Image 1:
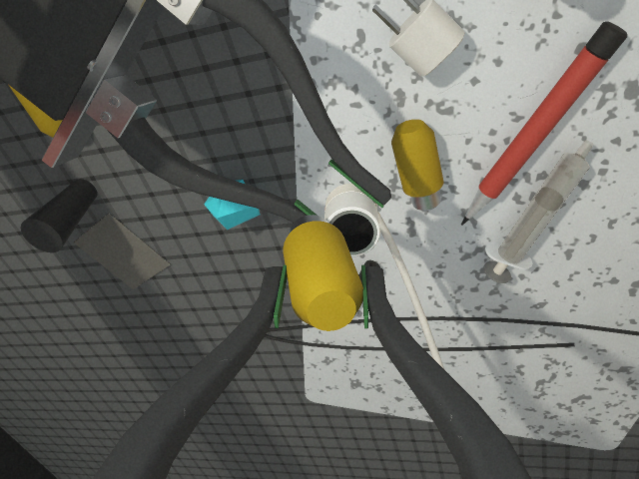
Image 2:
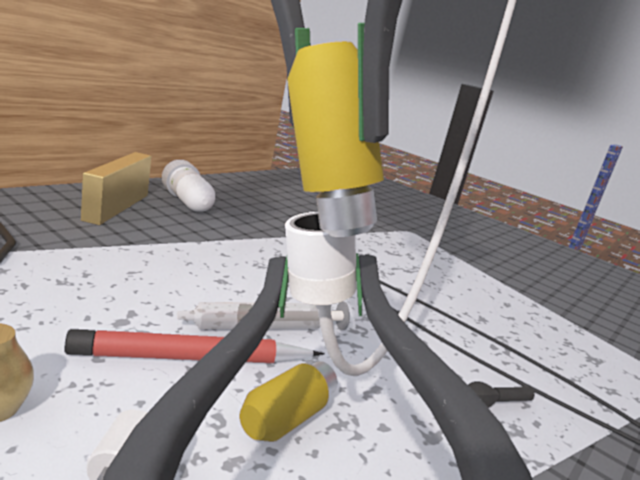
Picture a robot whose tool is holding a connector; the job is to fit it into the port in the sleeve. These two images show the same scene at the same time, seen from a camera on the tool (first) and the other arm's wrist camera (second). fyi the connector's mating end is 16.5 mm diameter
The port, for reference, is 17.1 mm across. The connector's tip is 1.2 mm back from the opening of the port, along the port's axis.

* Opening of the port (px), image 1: (351, 233)
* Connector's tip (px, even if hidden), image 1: (309, 231)
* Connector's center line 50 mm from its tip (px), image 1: (330, 308)
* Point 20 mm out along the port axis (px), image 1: (352, 259)
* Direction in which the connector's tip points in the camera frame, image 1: [-0.14, -0.48, 0.87]
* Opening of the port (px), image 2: (320, 221)
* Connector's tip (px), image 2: (349, 232)
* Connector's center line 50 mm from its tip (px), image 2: (326, 53)
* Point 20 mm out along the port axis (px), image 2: (317, 159)
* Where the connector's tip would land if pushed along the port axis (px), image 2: (349, 236)
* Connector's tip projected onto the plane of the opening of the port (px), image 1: (309, 229)
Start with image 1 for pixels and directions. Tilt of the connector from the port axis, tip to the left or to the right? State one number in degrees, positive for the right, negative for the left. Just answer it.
-11
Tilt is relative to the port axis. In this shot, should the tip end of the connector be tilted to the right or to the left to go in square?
It should be tilted to the right.
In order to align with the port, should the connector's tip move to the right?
Yes
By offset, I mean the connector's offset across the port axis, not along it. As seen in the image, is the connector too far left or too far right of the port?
Too far left
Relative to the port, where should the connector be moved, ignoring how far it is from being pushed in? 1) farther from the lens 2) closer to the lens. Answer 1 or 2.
1
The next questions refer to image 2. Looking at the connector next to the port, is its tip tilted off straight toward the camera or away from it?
Its tip is tilted off toward the camera.
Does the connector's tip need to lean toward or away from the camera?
It needs to lean away from the camera.
